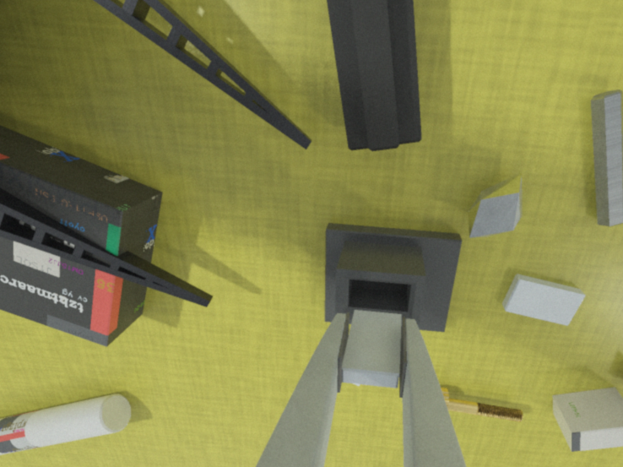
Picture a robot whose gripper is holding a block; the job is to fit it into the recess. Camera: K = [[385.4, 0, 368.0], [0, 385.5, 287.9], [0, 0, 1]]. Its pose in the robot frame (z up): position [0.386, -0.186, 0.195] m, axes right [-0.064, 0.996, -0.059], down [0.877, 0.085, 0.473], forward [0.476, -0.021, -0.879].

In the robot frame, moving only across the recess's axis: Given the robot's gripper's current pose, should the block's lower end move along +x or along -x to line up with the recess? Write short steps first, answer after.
Move right ≈ -0.1 mm, along [-0.02, 1.00, 0.00]
Move farther from the camera ≈ -5.4 mm, along [1.00, 0.02, 0.00]
x: -0.1 × -0.02 + -5.4 × 1.0 = -5.4 mm
Answer: -x
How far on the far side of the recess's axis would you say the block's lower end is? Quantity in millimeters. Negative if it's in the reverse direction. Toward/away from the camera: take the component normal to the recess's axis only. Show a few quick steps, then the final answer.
Tip at [377, 317], recess at [378, 298]
Gap along the axis ≈ 8.0 mm
Pushed straight in, it lands at [378, 308]
Its miss has a component of 10.3 px farther from the camera
Scale that way ≈ 1.91 px/mm
Offset = 10.3 / 1.91 = 5.4 mm
Answer: 5.4
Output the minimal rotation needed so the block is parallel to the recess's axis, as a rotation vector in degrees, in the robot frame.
[-2, -2, 0]
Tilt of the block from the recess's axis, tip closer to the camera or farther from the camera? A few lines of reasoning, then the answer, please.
If it were straight, the block would be seen about 33° from end-on
It's seen about 35° from end-on
Its back end leans 35 - 33 = 2° farther from the camera, so its tip points closer to the camera
Answer: closer
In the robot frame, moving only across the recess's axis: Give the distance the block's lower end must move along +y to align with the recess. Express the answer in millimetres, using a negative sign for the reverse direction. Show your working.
Move right ≈ -0.1 mm, along [-0.02, 1.00, 0.00]
Move farther from the camera ≈ -5.4 mm, along [1.00, 0.02, 0.00]
y: -0.1 × 1.0 + -5.4 × 0.02 = -0.2 mm
Answer: -0.2
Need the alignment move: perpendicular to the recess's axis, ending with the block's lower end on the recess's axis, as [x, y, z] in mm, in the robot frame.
[-5.4, -0.1, 0.0]
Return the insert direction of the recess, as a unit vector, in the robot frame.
[0.00, 0.00, -1.00]
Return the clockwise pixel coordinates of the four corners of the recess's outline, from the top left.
[348, 281], [411, 286], [407, 314], [347, 309]
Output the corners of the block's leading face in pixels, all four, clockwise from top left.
[356, 310], [399, 314], [398, 325], [355, 320]
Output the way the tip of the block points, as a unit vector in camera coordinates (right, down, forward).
[0.09, -0.50, 0.86]
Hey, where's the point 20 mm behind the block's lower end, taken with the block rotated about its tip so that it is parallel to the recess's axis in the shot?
[375, 345]
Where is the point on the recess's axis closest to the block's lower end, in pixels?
[378, 307]
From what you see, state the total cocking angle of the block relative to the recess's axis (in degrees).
3
